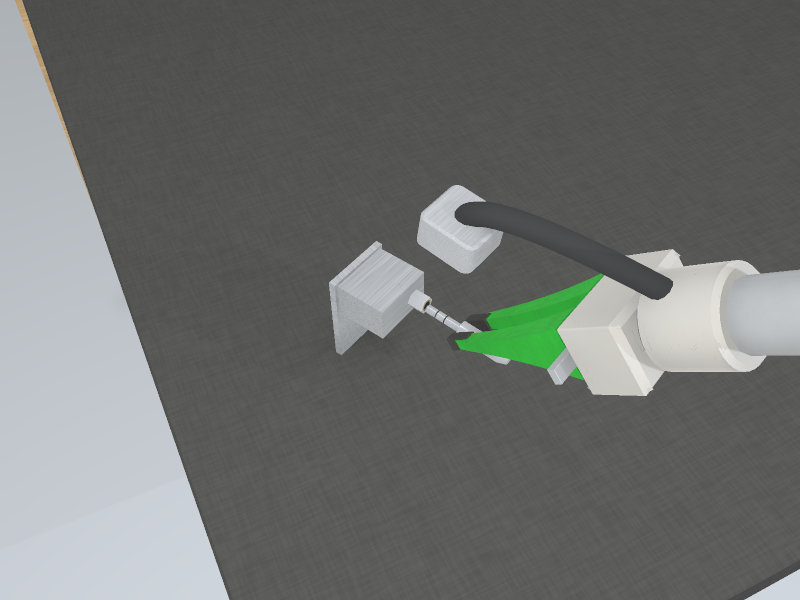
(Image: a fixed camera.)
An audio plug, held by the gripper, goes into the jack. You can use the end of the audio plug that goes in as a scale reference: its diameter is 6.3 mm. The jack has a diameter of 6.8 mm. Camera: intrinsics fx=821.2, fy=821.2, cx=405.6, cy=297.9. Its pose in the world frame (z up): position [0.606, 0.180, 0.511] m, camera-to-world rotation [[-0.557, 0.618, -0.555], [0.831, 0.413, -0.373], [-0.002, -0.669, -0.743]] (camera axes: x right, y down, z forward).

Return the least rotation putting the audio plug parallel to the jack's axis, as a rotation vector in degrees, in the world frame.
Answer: [6, 0, -1]
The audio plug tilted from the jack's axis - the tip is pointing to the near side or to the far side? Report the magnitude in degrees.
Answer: Near side, 5°
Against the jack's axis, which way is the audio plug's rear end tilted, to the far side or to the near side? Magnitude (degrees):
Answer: Far side, 5°
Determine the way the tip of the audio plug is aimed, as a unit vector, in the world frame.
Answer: [-0.04, -0.99, 0.10]
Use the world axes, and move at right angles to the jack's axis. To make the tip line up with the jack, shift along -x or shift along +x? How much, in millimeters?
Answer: -x, 0.2 mm
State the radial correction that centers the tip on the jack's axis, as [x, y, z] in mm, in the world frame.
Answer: [-0.2, 0.0, 2.2]
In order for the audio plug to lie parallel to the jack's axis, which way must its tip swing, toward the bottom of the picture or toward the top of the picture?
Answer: Down
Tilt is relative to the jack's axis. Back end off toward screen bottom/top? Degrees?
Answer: Toward screen bottom, 2°
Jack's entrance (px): [426, 305]
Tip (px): [426, 307]
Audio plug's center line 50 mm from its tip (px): [483, 343]
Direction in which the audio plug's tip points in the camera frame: [-0.80, -0.50, 0.32]
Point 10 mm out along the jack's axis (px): [437, 311]
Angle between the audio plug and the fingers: 46°
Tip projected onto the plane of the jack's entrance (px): [426, 307]
